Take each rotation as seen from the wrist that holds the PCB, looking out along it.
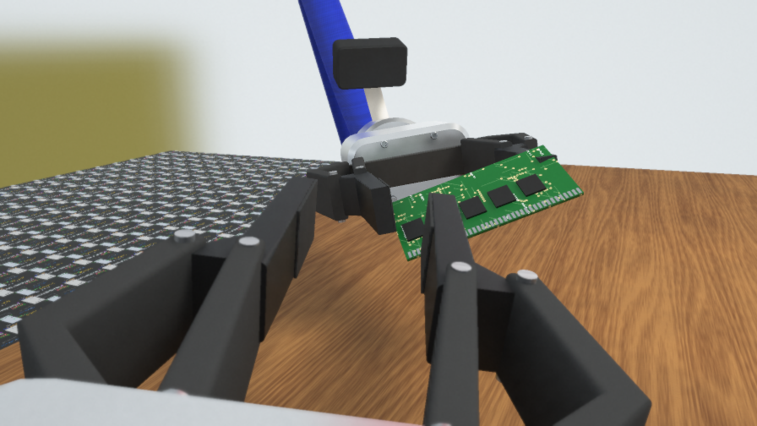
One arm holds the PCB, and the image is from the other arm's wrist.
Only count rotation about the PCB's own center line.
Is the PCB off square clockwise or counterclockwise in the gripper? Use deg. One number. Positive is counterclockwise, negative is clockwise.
-13

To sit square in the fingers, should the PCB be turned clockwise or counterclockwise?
Counterclockwise
